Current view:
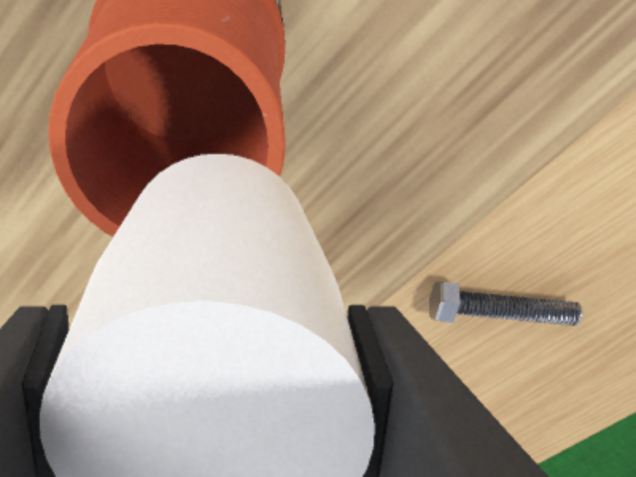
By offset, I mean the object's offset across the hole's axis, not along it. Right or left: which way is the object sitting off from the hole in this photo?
right
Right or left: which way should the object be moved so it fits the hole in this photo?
left
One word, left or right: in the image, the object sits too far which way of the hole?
right
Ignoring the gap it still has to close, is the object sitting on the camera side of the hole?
No
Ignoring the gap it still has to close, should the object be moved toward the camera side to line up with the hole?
Yes
